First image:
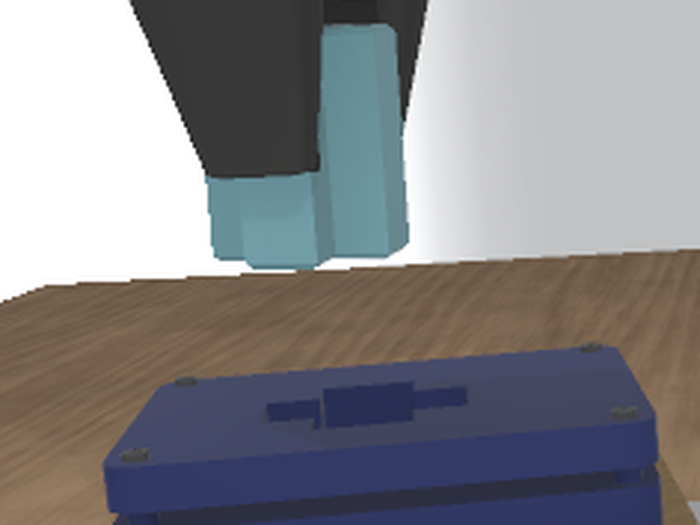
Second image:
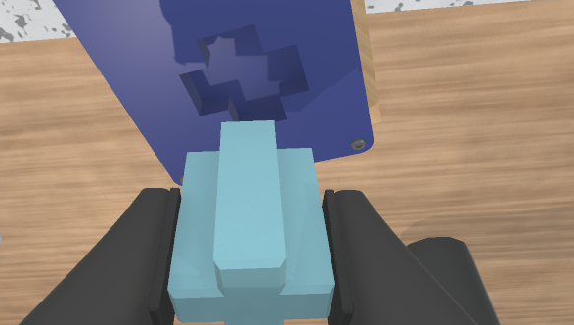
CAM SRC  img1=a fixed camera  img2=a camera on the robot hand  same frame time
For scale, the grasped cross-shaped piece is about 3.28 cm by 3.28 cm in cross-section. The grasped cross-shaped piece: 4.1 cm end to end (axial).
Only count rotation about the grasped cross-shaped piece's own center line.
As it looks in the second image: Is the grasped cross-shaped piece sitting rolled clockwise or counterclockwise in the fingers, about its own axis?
counterclockwise
